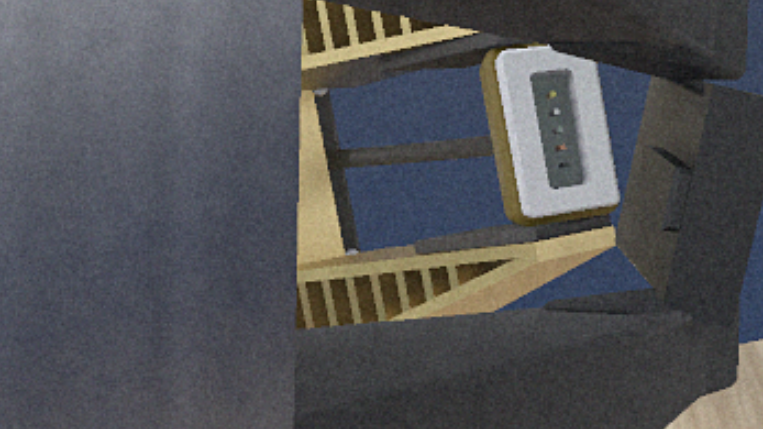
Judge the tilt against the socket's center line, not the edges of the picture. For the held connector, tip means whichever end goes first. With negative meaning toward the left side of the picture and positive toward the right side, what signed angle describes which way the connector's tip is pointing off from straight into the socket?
-2°
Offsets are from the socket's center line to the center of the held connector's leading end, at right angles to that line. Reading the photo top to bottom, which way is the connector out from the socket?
Toward the bottom
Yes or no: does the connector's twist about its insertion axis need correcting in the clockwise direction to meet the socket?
No
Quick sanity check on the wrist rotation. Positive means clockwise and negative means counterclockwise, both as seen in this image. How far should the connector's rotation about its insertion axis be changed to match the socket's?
-20°
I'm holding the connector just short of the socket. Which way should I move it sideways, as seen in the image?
Left.
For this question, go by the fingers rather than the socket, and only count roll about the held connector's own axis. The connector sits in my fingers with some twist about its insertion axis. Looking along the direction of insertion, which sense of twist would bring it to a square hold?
Counterclockwise
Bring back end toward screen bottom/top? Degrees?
Toward screen top, 11°
